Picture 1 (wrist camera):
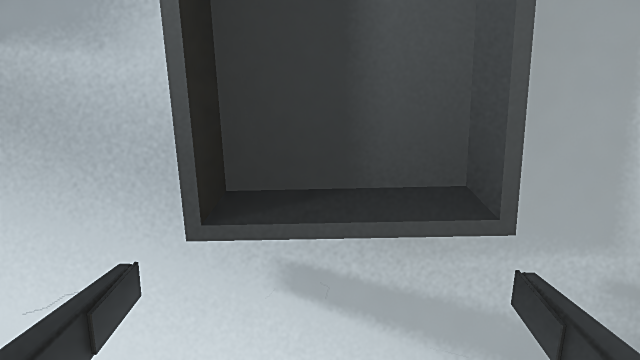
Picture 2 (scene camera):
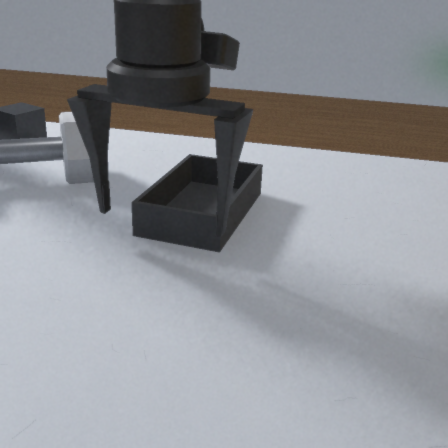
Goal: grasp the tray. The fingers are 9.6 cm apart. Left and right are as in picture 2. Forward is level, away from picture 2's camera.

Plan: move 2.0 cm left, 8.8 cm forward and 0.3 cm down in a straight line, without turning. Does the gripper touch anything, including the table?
Yes.
